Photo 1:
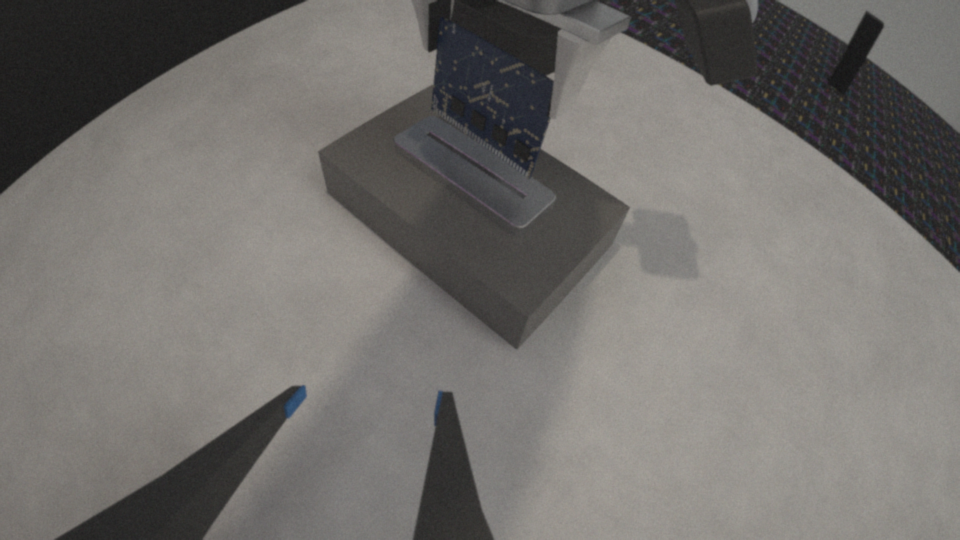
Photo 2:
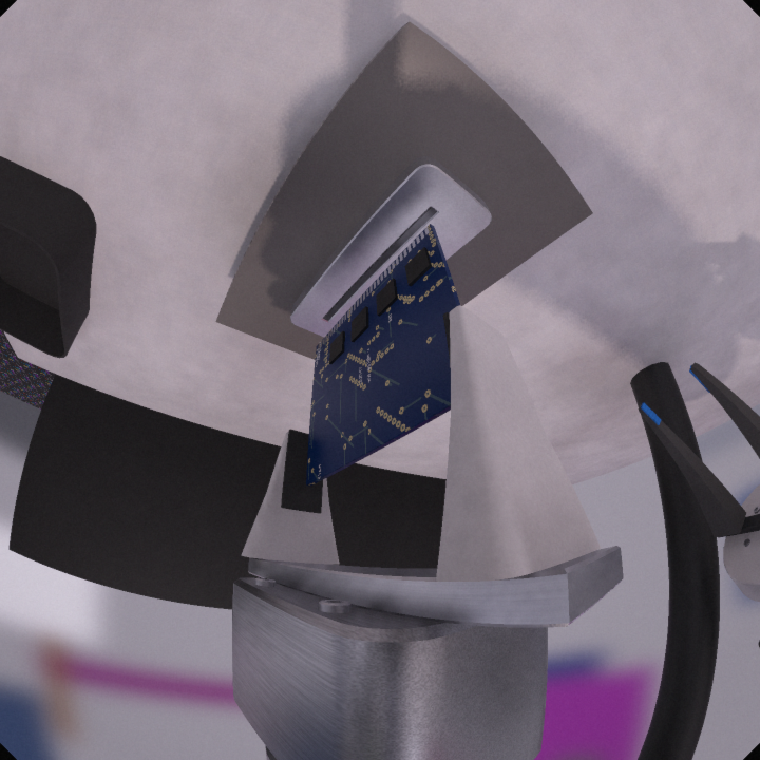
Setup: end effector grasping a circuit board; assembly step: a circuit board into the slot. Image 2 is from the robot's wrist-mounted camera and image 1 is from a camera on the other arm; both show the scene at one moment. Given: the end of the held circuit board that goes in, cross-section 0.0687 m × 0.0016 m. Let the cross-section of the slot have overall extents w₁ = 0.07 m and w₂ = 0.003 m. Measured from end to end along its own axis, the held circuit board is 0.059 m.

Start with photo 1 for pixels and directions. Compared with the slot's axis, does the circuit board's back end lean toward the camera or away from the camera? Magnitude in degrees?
toward, 3 deg

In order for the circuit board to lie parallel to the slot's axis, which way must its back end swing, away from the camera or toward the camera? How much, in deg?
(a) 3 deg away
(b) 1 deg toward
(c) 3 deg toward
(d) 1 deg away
a

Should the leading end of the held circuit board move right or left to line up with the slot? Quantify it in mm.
left, 1 mm

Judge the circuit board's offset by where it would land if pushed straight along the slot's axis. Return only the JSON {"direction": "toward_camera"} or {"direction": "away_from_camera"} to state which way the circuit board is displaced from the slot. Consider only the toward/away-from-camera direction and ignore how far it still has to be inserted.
{"direction": "away_from_camera"}

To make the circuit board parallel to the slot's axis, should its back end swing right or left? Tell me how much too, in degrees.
left, 4 deg

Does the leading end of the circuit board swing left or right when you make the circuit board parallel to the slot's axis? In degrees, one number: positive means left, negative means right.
-4
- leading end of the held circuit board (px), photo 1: (478, 141)
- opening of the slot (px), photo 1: (473, 162)
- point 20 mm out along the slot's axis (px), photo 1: (476, 134)
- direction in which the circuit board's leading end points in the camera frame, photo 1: [-0.14, 0.51, 0.85]
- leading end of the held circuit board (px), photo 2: (365, 293)
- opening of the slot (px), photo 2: (371, 272)
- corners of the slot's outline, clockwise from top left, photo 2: (430, 207), (437, 212), (328, 321), (322, 319)
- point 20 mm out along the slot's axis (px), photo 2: (370, 309)
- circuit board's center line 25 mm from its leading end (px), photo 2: (366, 347)
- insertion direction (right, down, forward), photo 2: [0.00, -0.86, 0.52]
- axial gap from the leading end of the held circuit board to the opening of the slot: 14 mm
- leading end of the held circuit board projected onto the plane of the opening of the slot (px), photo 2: (366, 269)
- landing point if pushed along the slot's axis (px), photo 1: (476, 160)

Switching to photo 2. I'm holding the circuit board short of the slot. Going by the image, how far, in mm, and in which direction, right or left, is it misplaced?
2 mm, left

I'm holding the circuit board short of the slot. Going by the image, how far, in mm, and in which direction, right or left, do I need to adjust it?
2 mm, right
